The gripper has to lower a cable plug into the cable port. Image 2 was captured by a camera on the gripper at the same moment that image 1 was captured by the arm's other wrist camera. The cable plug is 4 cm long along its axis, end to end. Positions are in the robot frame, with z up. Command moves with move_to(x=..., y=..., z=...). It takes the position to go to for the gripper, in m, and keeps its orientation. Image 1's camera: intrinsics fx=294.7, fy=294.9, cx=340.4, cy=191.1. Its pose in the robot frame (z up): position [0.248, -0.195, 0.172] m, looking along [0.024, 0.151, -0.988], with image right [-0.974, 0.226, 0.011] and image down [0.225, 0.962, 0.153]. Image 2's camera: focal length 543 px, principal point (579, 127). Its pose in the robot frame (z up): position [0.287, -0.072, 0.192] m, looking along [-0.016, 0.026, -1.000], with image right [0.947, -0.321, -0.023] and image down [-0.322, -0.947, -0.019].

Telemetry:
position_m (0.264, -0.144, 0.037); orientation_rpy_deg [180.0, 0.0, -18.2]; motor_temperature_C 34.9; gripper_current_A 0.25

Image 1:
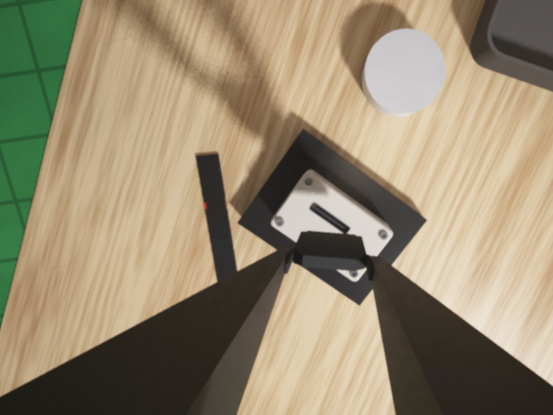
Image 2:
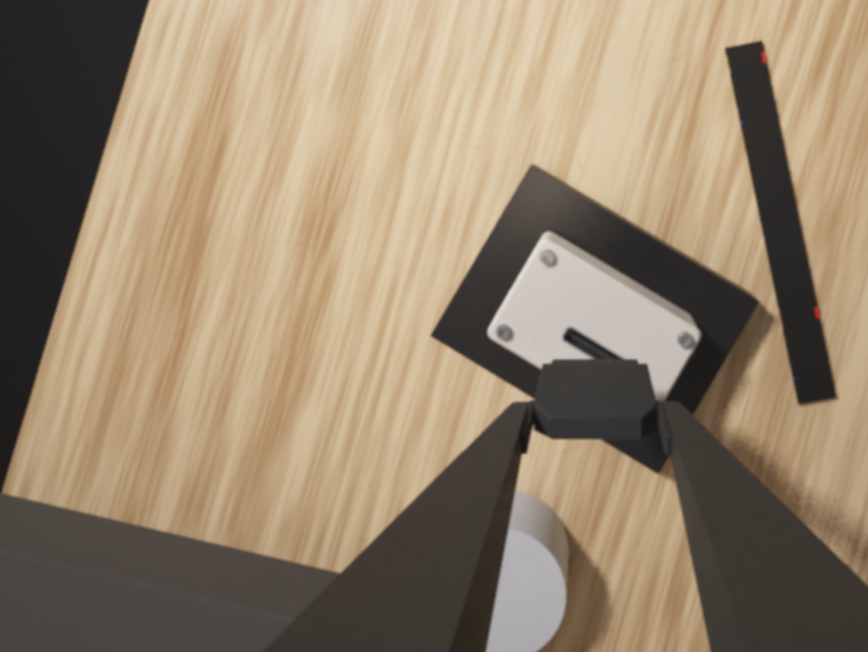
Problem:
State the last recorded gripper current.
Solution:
0.25 A
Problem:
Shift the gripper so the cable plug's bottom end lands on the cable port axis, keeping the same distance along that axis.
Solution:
move_to(x=0.264, y=-0.149, z=0.037)
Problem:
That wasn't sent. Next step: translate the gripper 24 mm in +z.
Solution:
move_to(x=0.264, y=-0.144, z=0.061)
